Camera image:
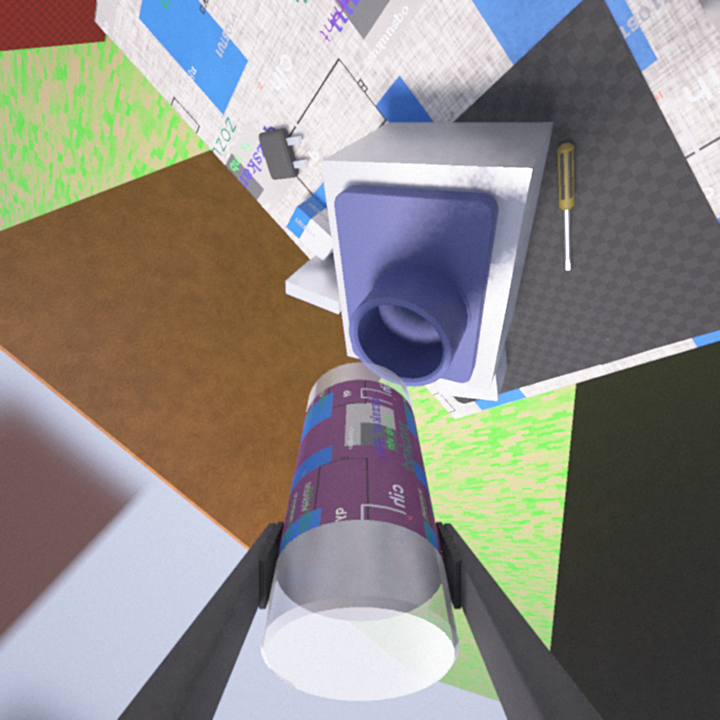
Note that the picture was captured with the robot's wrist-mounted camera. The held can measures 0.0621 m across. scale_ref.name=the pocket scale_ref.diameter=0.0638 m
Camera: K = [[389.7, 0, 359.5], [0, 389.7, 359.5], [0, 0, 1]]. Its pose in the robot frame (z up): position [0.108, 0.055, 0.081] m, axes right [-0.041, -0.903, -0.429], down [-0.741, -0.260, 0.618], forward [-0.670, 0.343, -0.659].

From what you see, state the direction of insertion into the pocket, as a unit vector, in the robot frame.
[0.00, 0.00, -1.00]

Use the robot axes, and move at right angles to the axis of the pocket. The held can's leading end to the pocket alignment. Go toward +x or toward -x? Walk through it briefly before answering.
Move to the right ≈ 0.5 mm, along [-0.38, -0.92, 0.00]
Move further from the camera ≈ -4.1 mm, along [-0.92, 0.38, 0.00]
x: 0.5 × -0.38 + -4.1 × -0.92 = 3.6 mm
So: +x

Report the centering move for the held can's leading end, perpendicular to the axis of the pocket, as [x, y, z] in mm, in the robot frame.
[3.6, -2.0, 0.0]

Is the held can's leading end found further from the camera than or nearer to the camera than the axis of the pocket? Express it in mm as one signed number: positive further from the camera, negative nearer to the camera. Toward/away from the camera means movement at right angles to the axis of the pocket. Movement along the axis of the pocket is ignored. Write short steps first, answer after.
Leading end at (359, 405), pocket at (397, 345)
Gap along the axis ≈ 56.8 mm
Pushed straight in, it lands at (394, 349)
Its miss has a component of 4.2 px further from the camera
Scale that way ≈ 1.02 px/mm
Offset = 4.2 / 1.02 = 4.1 mm
So: 4.1

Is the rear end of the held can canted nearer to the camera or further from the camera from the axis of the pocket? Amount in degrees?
23 degrees nearer

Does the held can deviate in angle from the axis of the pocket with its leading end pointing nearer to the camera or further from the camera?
further

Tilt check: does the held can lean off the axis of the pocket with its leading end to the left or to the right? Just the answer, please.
left

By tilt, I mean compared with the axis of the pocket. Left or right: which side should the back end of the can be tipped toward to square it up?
Left
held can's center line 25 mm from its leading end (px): (359, 432)
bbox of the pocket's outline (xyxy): [356, 306, 442, 380]
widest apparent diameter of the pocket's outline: 92 px
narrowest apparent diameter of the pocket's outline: 66 px
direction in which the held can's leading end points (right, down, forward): [0.00, -0.49, 0.87]
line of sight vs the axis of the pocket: 44 degrees
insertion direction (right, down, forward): [0.43, -0.62, 0.66]
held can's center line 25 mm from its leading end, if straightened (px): (341, 435)
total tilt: 29 degrees
